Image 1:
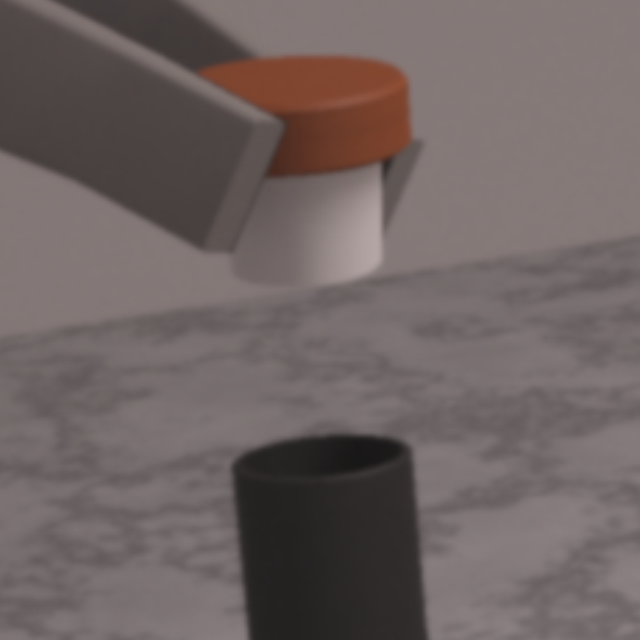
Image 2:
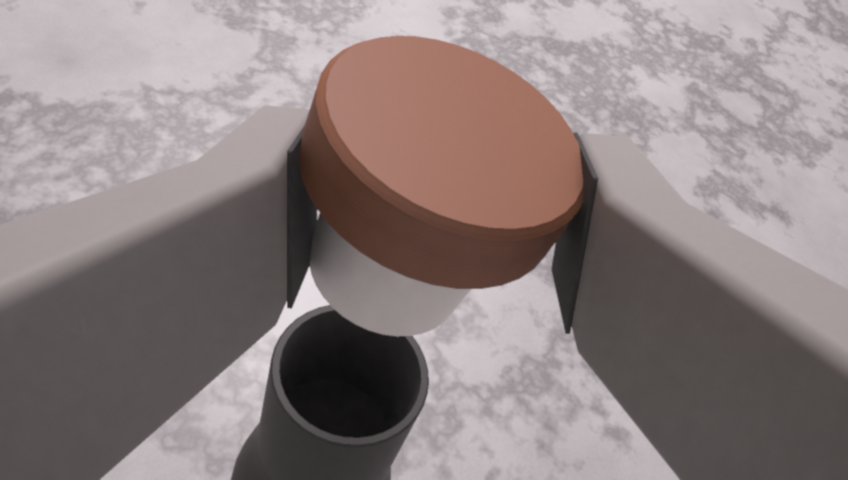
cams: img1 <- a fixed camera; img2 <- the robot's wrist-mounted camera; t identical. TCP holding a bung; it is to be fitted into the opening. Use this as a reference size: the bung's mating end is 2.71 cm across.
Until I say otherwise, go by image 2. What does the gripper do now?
Swing the bung's tail end 5 degrees left and 5 degrees to the near side, pivoting on its leading end. Then push it straight in.
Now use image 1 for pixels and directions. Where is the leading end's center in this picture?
(305,264)
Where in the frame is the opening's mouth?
(322,455)
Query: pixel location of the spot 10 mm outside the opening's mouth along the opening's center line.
(317,399)
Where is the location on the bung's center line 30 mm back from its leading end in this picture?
(291,87)
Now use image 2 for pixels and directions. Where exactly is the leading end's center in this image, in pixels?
(386,269)
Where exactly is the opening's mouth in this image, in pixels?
(351,370)
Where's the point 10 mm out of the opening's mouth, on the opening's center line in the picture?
(360,343)
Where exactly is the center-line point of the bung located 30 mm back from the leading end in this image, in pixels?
(456,131)
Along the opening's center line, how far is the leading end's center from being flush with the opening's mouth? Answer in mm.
33.2 mm
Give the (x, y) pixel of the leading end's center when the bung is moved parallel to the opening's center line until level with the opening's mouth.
(351,369)
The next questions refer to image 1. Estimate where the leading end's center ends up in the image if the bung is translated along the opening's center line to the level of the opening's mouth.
(323,455)
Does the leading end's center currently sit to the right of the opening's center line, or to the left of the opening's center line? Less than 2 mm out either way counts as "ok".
ok
